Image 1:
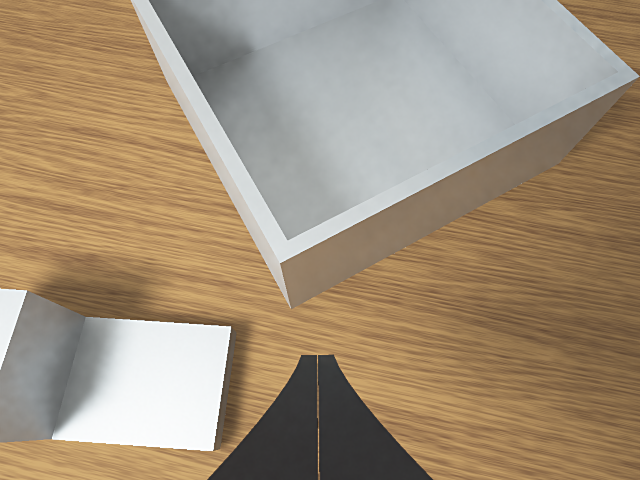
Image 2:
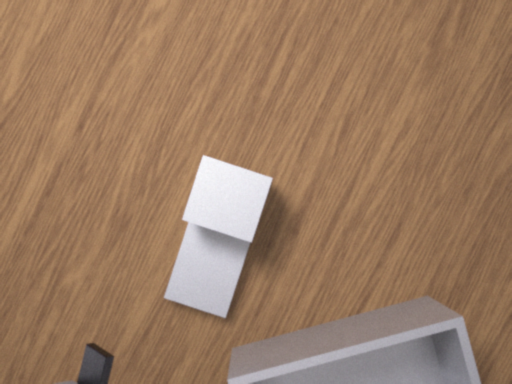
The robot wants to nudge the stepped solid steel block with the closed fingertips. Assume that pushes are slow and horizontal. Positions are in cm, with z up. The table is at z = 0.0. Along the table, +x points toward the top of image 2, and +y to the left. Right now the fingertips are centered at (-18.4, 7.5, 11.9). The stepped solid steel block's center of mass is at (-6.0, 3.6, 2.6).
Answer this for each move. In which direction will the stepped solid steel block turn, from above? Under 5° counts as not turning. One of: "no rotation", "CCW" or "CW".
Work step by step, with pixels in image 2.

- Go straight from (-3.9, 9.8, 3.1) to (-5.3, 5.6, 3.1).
Center of mass: (223, 217)
Path: (151, 193) to (200, 209)
The line of the push goes through the center of mass.
That leaves almost no lever to turn it.
Answer: no rotation
